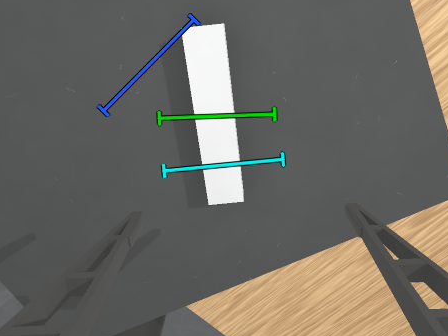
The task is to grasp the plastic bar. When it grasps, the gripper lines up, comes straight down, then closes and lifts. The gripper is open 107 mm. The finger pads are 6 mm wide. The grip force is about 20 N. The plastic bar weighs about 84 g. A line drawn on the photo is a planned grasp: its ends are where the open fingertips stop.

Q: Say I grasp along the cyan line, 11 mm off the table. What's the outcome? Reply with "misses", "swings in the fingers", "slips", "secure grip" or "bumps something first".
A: secure grip
